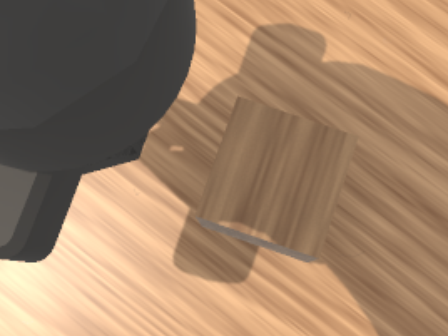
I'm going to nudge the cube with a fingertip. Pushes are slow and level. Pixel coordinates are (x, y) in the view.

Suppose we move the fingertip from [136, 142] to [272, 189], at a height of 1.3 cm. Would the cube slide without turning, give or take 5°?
Yes

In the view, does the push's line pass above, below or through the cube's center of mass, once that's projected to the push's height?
Through it
